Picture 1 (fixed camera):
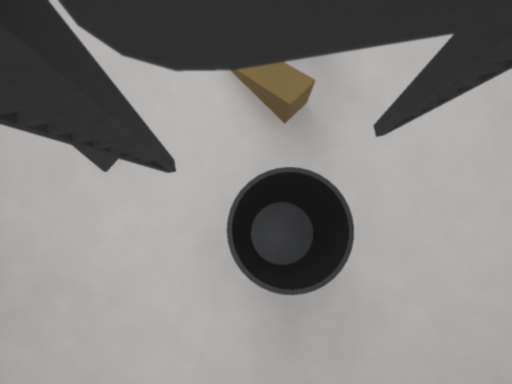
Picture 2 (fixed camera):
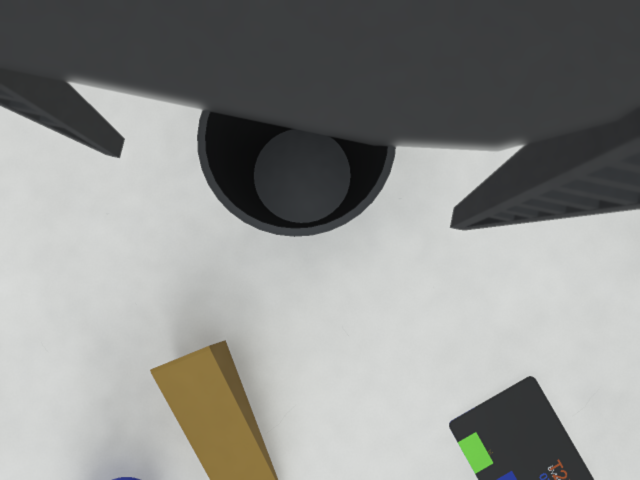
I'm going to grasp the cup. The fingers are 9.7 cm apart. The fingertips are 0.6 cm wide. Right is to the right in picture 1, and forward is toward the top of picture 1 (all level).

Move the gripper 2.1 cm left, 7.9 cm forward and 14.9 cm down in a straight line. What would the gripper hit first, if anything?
The wedge
